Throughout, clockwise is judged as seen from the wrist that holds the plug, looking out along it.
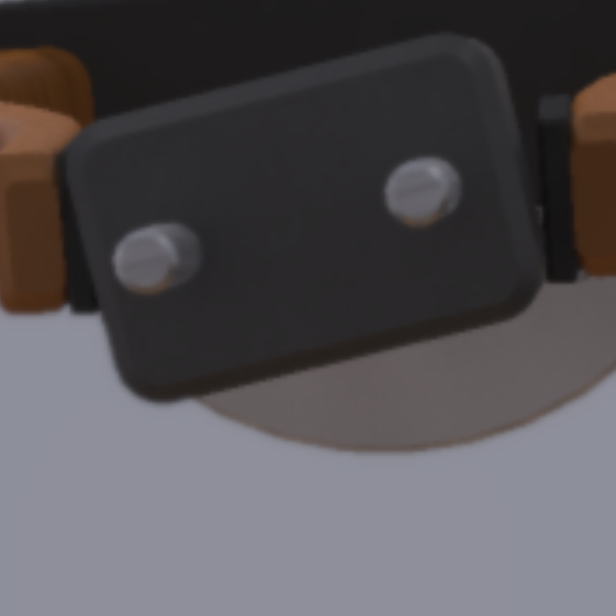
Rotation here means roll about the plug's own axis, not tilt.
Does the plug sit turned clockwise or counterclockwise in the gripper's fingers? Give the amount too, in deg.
Clockwise, 10 degrees
